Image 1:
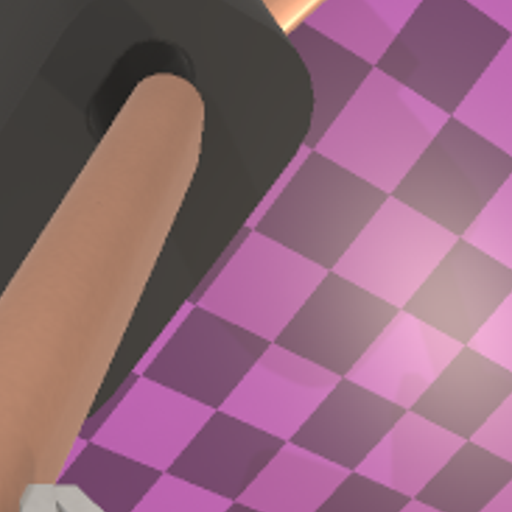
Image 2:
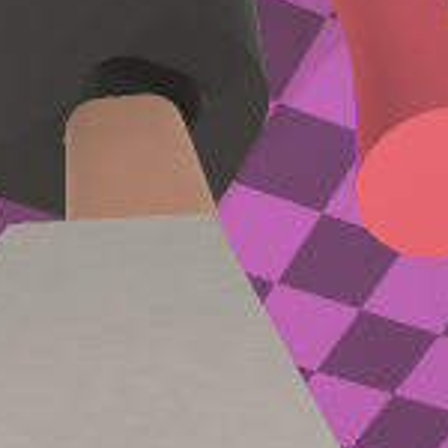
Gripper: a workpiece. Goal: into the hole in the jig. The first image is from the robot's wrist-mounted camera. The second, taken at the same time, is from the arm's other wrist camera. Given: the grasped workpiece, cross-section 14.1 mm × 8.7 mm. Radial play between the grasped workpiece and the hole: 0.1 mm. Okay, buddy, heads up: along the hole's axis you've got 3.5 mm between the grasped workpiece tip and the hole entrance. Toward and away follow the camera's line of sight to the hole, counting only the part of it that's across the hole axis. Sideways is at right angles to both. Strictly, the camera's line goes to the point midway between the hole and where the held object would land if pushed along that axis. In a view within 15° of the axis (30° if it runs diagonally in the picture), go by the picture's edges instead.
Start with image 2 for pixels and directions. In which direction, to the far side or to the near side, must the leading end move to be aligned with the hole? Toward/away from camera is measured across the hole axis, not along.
near side
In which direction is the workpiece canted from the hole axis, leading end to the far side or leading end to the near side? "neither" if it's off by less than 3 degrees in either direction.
far side
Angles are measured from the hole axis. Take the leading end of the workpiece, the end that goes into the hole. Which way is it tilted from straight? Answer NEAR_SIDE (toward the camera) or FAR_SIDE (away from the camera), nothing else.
FAR_SIDE
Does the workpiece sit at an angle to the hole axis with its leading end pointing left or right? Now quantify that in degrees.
left, 3.0 degrees
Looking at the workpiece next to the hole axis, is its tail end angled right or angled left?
right
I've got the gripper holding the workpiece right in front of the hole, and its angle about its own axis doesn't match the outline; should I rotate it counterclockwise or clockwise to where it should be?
Rotate it 27.2° clockwise.
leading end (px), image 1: [164, 131]
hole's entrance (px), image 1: [140, 96]
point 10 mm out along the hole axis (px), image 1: [155, 135]
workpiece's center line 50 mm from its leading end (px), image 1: [50, 345]
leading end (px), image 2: [124, 132]
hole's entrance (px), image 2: [146, 97]
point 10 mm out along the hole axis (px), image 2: [147, 147]
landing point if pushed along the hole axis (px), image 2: [124, 115]
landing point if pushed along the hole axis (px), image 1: [158, 118]
